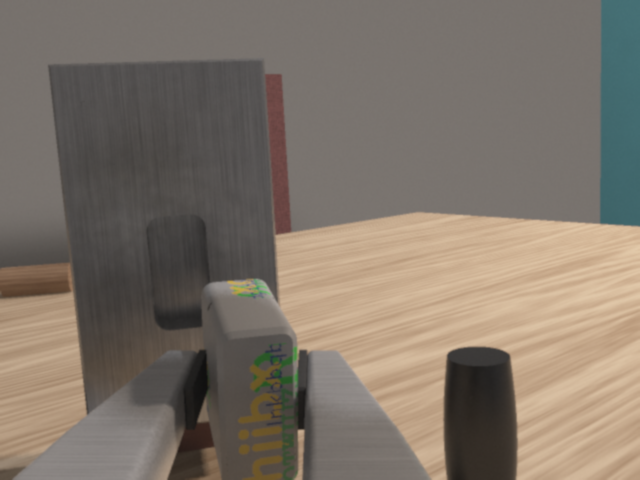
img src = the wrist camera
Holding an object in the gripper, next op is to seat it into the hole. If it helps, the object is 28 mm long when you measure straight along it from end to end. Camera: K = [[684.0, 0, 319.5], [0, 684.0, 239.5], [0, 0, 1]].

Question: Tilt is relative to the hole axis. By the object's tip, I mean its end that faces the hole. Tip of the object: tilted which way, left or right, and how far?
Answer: 2° to the left
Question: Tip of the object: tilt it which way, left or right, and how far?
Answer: 2° to the right
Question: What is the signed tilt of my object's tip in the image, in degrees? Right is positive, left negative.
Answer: -2°
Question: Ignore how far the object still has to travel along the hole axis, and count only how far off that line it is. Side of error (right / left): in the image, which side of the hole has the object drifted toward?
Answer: Right
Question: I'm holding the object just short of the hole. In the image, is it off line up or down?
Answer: down
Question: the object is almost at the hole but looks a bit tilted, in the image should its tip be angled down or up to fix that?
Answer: its tip should be angled down.
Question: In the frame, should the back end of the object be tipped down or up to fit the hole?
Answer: up
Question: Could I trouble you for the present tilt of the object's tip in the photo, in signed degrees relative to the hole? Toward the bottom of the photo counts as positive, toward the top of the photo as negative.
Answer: -7°
